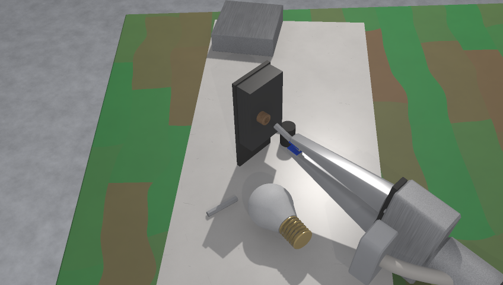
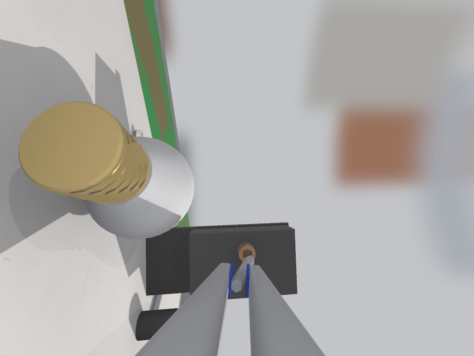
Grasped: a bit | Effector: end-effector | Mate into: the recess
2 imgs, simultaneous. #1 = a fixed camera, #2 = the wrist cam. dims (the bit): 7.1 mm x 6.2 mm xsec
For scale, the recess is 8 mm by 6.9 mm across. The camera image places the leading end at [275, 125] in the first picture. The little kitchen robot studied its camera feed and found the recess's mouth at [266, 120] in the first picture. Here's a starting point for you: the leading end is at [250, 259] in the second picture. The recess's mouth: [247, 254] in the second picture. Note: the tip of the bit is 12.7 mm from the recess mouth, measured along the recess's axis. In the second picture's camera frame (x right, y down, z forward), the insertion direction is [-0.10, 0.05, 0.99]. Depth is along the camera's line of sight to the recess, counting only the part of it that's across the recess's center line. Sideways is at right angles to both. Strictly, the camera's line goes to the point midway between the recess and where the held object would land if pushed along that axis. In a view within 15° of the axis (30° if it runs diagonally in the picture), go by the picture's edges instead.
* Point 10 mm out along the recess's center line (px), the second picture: [249, 258]
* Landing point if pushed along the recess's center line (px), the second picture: [247, 254]
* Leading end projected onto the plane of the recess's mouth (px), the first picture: [266, 120]
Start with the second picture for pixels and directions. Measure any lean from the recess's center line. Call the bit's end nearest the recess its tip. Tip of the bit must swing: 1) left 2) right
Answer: 1
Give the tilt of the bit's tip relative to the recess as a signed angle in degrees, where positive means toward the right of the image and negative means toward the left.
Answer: +19°
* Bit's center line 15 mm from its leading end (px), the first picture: [285, 134]
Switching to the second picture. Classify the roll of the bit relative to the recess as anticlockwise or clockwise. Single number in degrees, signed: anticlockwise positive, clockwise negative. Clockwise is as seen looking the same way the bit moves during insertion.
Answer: -5
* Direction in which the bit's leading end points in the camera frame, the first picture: [-0.71, -0.67, 0.21]
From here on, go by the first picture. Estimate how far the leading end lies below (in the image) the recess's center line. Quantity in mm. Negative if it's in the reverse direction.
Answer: -0.2
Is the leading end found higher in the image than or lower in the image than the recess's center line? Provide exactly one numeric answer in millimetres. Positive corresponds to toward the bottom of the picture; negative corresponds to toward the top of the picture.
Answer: -0.2
